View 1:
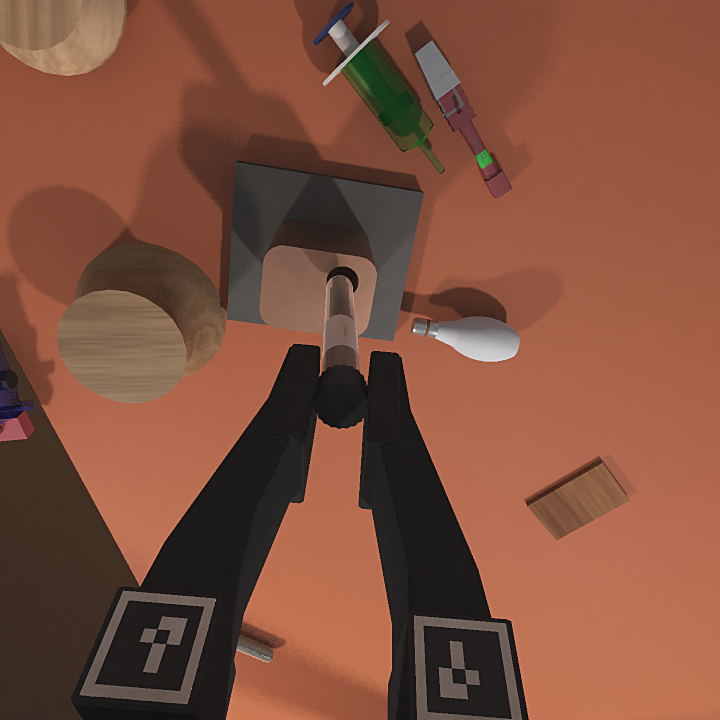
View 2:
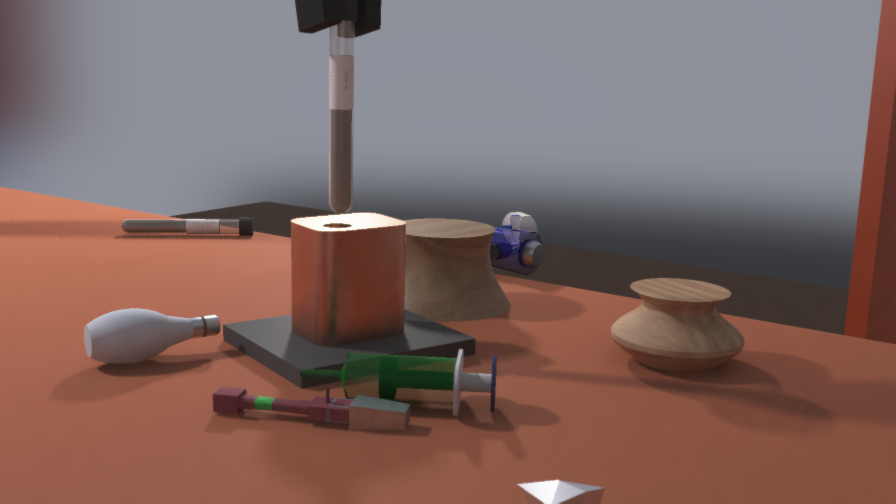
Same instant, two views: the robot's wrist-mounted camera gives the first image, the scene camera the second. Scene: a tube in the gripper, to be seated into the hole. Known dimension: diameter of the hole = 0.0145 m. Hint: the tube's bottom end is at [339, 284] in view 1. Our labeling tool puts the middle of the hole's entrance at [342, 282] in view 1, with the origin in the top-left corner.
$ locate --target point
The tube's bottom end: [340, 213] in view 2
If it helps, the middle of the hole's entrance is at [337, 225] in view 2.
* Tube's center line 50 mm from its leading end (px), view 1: [340, 329]
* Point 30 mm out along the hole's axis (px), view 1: [343, 305]
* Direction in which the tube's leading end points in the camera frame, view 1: [-0.04, -0.45, 0.89]
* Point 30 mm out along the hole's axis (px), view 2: [337, 163]
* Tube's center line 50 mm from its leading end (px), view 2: [341, 109]
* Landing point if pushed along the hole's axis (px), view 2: [340, 225]
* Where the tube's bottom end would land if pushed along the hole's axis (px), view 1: [339, 280]
